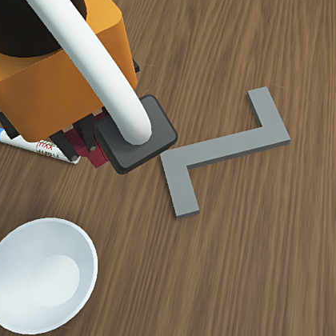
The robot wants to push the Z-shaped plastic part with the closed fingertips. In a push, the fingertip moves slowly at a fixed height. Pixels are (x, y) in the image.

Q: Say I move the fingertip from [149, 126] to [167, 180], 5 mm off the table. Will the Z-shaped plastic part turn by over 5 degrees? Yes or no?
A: Yes
